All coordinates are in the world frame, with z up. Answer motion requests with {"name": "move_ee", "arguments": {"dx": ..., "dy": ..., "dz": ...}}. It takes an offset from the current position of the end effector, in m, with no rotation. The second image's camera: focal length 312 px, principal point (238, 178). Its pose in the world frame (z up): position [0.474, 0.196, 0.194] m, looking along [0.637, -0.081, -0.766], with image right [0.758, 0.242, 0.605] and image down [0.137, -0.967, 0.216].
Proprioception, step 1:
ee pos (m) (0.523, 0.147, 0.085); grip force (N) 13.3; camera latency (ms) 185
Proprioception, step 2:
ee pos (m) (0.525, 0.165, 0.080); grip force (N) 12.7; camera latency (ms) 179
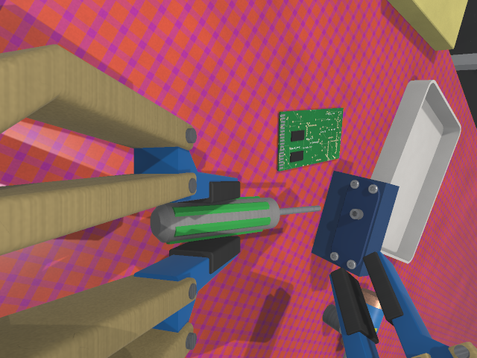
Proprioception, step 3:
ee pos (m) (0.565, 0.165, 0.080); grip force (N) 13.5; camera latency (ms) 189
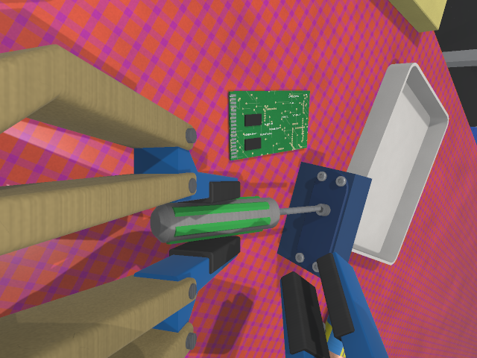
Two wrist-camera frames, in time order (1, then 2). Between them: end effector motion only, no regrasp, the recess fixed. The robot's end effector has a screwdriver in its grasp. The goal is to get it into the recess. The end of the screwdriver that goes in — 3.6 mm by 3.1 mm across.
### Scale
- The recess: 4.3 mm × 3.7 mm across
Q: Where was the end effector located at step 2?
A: (0.525, 0.165, 0.080)
